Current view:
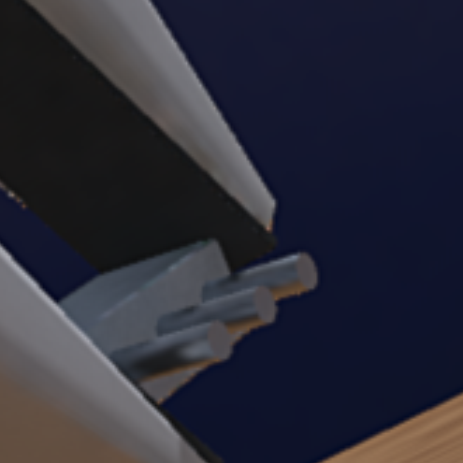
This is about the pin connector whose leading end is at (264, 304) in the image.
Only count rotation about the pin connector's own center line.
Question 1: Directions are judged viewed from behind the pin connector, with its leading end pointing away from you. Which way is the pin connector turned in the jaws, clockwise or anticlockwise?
anticlockwise
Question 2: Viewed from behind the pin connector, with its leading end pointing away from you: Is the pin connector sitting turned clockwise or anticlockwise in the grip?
anticlockwise
